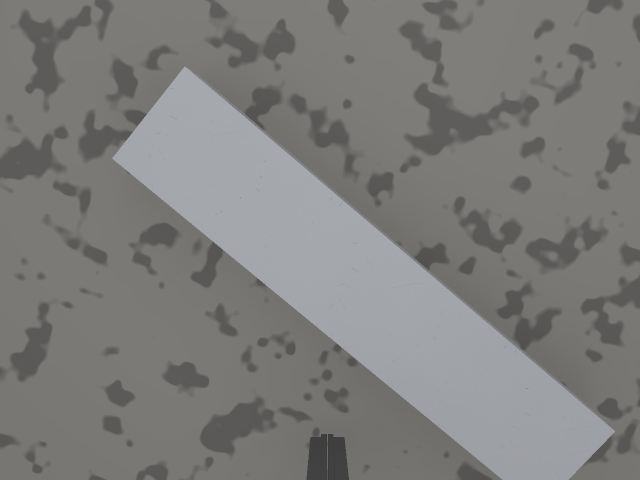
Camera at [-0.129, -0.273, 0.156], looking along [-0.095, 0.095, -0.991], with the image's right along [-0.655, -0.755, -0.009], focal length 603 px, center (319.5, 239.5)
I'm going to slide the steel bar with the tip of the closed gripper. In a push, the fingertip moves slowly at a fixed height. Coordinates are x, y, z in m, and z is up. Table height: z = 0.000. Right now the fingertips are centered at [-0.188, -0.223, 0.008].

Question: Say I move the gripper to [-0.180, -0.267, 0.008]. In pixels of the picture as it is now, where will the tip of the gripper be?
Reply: [437, 326]

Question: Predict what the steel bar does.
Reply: It slides, and turns counterclockwise by about 20° (seen from above).

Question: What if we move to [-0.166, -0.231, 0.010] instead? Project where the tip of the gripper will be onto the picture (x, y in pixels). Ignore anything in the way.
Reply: [294, 380]
